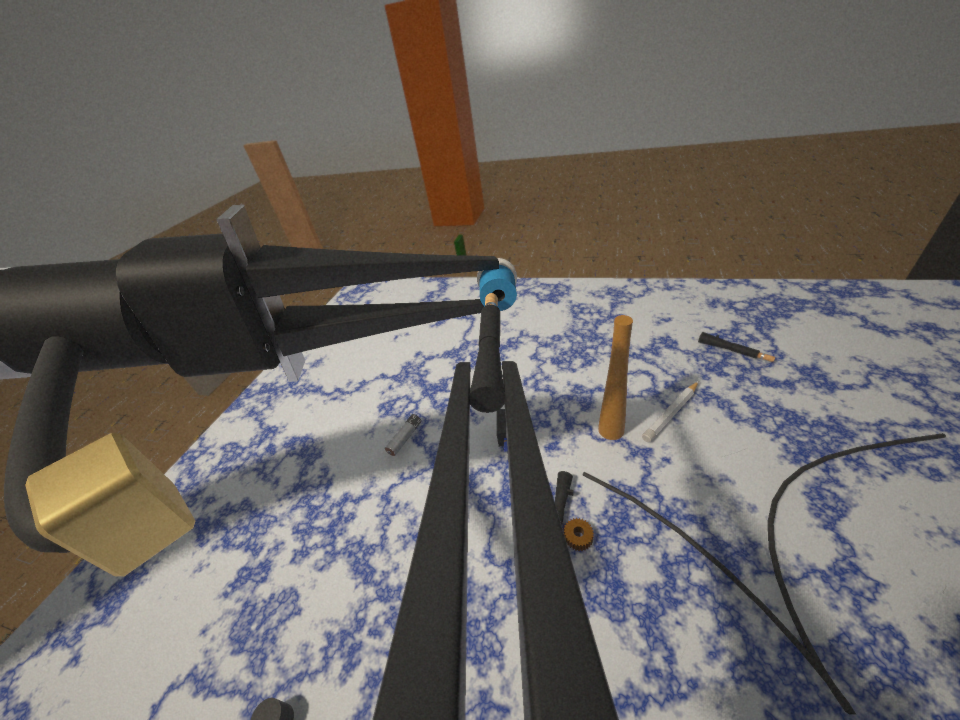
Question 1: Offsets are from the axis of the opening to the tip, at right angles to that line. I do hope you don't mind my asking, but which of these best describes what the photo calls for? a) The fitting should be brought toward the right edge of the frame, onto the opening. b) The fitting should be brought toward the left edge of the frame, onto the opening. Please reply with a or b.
a
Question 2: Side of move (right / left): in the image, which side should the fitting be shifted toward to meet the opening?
Right
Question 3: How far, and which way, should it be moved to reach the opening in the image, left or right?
3.7 mm right
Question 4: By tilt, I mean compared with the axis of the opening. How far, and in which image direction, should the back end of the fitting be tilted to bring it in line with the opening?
3° to the right
